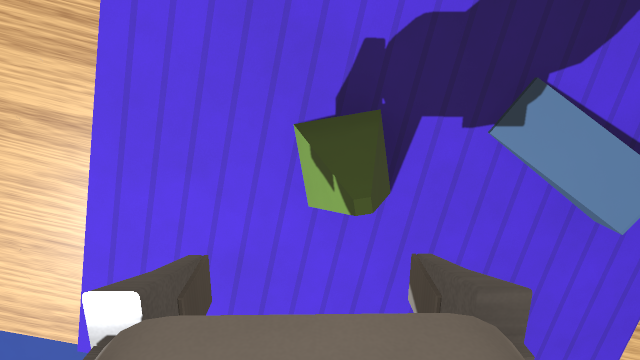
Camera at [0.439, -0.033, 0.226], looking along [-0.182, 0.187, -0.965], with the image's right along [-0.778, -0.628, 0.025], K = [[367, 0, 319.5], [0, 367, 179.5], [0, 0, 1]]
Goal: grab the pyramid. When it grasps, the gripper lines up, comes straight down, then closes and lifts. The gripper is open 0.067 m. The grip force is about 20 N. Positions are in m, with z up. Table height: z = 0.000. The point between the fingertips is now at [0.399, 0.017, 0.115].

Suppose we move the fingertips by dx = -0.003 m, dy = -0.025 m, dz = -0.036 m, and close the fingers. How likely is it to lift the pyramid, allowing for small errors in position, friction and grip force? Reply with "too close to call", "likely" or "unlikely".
likely
